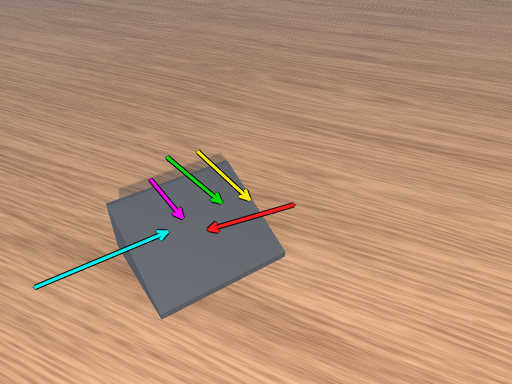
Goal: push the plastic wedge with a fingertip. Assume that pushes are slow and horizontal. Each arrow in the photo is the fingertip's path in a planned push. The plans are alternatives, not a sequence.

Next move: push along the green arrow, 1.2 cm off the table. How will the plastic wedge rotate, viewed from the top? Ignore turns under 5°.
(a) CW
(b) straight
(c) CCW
a

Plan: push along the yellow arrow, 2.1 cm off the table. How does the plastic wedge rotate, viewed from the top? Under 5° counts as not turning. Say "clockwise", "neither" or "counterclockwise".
clockwise
